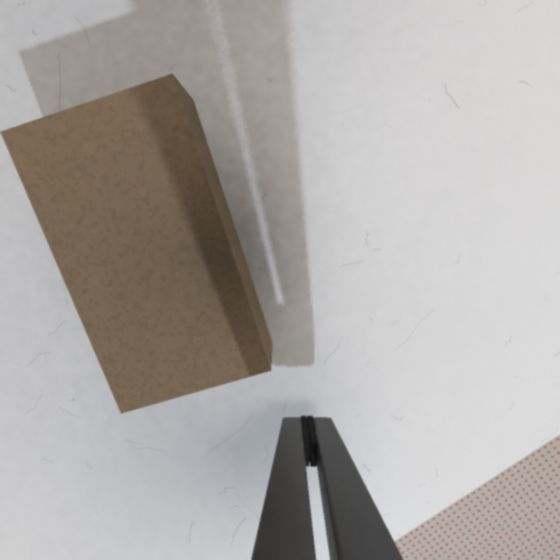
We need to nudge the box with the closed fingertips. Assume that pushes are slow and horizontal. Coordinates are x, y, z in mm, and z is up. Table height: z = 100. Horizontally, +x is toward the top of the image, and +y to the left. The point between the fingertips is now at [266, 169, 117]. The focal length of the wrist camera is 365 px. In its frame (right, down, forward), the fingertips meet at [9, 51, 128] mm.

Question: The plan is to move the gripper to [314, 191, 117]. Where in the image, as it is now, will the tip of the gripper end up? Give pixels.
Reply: [240, 293]

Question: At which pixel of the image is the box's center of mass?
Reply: [157, 253]

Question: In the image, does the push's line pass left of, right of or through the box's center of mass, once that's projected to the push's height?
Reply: Right of it

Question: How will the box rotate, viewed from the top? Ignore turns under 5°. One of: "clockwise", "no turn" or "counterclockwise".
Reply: counterclockwise
